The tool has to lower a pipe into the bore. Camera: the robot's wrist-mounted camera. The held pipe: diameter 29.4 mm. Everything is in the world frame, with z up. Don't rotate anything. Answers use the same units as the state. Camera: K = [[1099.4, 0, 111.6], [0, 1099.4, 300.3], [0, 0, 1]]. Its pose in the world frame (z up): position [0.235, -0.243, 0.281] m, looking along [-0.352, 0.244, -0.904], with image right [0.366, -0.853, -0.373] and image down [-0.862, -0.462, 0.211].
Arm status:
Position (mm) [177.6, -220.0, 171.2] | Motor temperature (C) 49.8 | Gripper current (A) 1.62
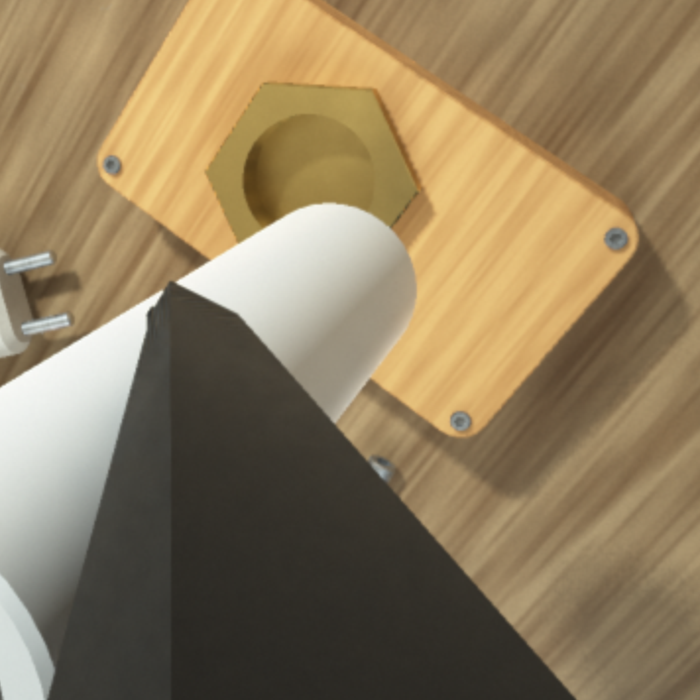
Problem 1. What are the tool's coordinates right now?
[177.6, -220.0, 171.2]
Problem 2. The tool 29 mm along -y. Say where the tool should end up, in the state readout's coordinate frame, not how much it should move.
[177.6, -249.0, 171.2]
